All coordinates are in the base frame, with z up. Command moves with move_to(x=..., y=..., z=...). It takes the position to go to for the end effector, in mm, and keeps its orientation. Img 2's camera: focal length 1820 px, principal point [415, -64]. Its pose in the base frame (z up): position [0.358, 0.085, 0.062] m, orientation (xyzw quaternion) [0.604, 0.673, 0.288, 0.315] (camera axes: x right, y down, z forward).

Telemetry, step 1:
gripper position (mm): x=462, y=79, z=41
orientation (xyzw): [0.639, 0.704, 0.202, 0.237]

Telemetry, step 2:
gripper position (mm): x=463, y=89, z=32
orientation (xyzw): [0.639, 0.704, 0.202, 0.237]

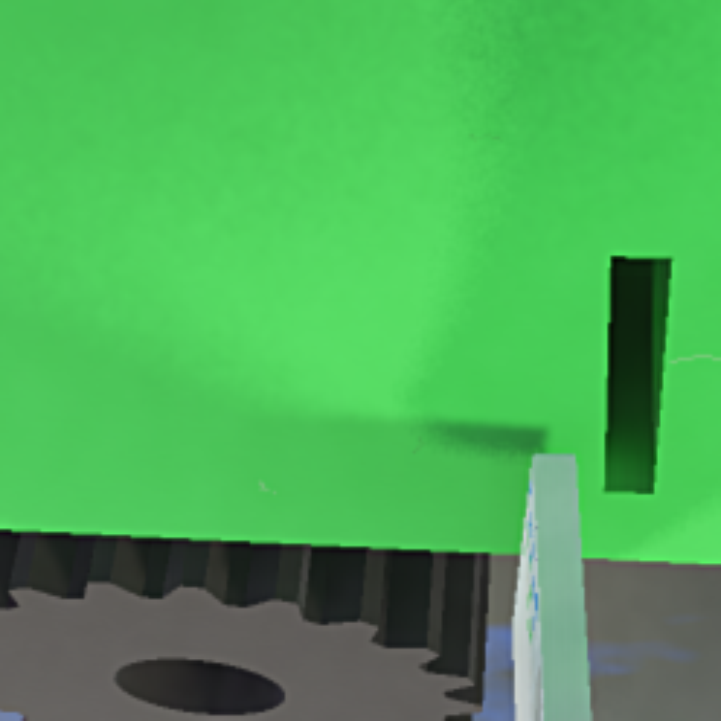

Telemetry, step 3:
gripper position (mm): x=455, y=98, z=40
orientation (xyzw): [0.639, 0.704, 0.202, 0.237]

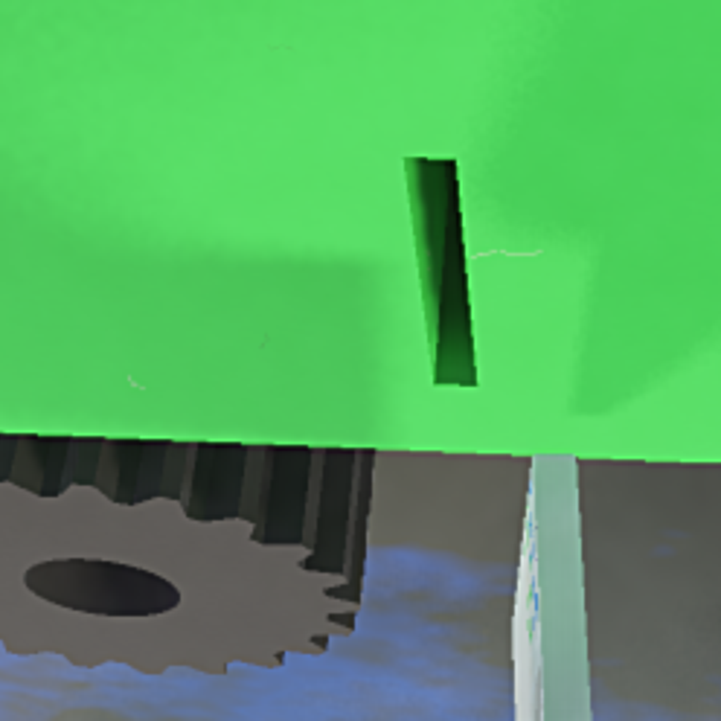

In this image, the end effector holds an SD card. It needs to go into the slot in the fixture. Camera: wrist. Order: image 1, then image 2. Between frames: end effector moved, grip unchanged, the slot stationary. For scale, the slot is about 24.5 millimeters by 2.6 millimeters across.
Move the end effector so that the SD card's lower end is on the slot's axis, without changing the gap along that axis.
move_to(x=446, y=91, z=40)

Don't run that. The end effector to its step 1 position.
move_to(x=462, y=79, z=41)

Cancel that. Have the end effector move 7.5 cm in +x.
move_to(x=530, y=98, z=40)

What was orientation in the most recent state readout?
[0.639, 0.704, 0.202, 0.237]
